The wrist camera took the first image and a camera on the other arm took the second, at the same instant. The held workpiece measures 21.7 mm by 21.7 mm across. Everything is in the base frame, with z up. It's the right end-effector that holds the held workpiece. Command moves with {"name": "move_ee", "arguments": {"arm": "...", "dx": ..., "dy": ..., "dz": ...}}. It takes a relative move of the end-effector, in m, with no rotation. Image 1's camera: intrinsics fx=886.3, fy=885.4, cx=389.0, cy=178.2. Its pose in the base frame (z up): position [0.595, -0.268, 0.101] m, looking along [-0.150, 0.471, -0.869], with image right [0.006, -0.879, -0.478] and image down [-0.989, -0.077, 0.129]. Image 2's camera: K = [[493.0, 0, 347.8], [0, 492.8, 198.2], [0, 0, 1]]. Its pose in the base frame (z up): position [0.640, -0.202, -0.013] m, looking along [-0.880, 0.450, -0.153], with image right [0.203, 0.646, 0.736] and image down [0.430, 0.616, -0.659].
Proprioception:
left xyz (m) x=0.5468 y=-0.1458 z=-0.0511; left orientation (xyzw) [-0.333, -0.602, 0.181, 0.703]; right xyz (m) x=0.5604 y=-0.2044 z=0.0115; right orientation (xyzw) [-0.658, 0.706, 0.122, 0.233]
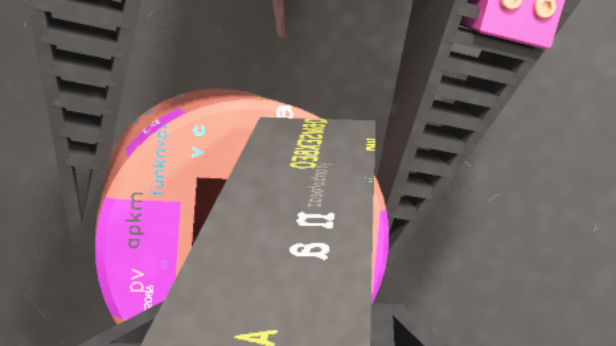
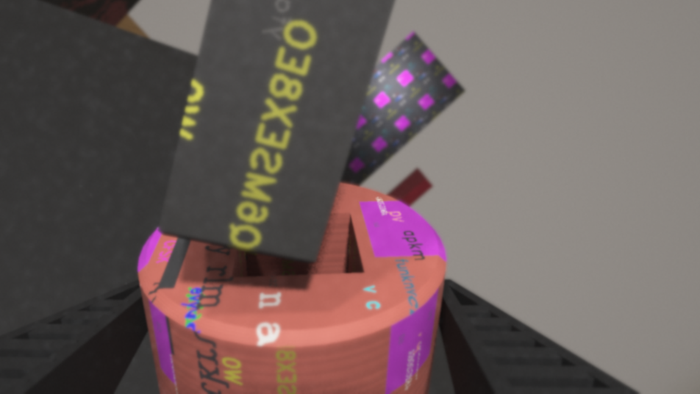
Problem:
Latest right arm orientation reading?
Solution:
[-0.658, 0.706, 0.122, 0.233]

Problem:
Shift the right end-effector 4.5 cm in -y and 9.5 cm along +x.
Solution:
{"name": "move_ee", "arguments": {"arm": "right", "dx": 0.0950, "dy": -0.0450, "dz": 0.0000}}
